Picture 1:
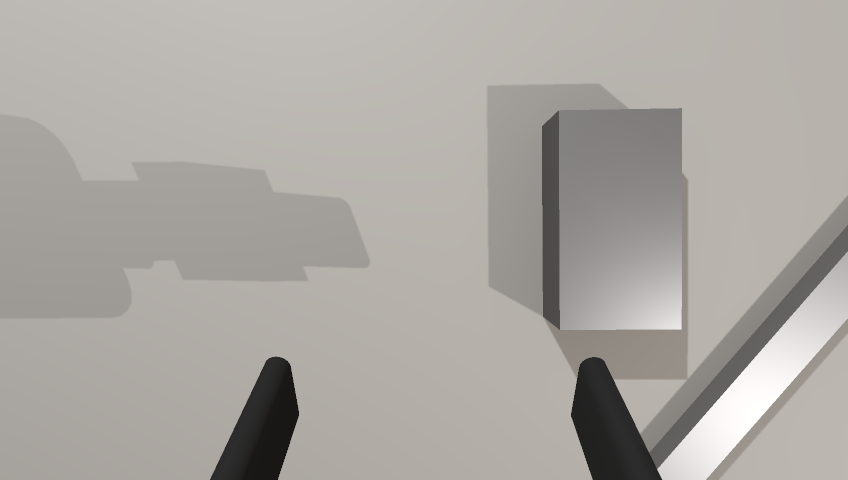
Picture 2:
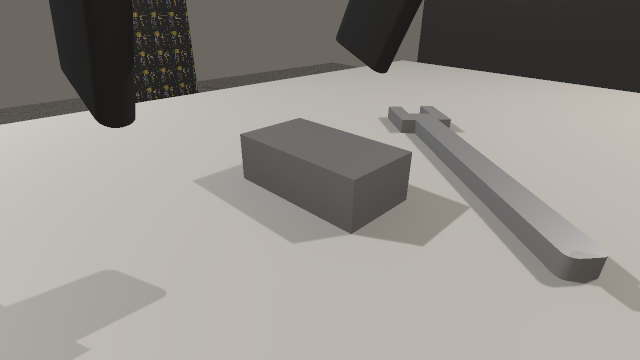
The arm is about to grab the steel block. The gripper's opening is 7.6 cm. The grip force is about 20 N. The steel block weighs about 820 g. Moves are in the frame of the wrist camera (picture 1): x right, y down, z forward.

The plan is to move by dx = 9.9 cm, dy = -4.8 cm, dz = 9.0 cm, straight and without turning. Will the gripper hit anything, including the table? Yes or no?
Yes
